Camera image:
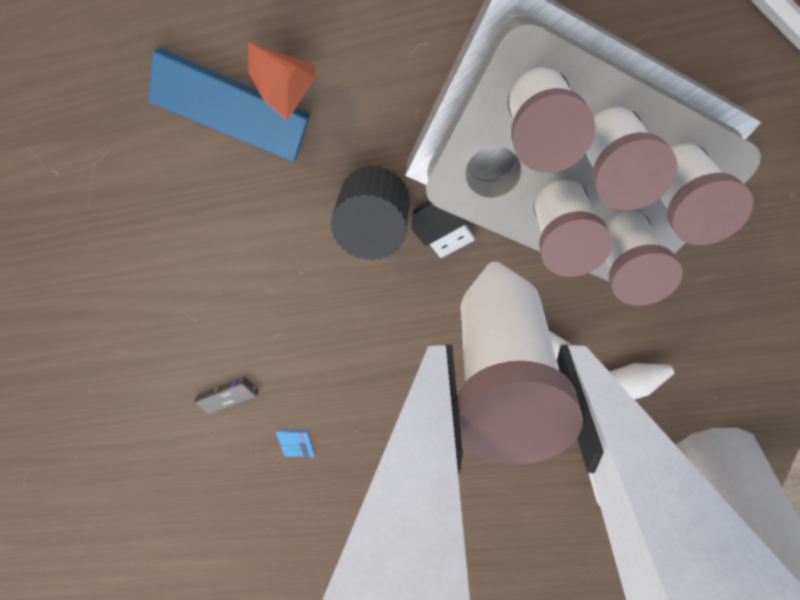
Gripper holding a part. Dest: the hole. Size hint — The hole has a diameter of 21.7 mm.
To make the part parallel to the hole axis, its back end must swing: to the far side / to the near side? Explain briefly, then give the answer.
Tip at [494, 269]
50 mm back along its center line: [514, 397]
If it were straight, that would be at [512, 408]
The difference has a component of 10.7 px to the near side
At about 2.99 px/mm, that's 10.7 / 2.99 = 3.6 mm
Its back end leans asin(3.6 / 50) = 4° that way, so its tip points to the far side
Answer: Far side
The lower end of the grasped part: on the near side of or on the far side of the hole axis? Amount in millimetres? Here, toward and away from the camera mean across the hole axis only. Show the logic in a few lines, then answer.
Tip at [494, 269], hole at [493, 173]
Gap along the axis ≈ 66.2 mm
Pushed straight in, it lands at [482, 167]
Its miss has a component of 7.6 px to the near side
Scale that way ≈ 2.36 px/mm
Offset = 7.6 / 2.36 = 3.2 mm
Answer: Near side, 3.2 mm
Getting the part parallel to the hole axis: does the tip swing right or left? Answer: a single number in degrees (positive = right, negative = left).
+1
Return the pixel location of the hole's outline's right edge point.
[521, 167]
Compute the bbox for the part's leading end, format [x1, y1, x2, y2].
[485, 261, 503, 276]
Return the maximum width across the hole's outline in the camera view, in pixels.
57 px
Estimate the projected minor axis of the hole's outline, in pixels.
50 px
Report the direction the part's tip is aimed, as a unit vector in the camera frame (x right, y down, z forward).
[0.06, -0.59, 0.81]
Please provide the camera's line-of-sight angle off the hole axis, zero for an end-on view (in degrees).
27°
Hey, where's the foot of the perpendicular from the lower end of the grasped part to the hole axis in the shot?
[509, 275]
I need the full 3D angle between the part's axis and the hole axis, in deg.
4°
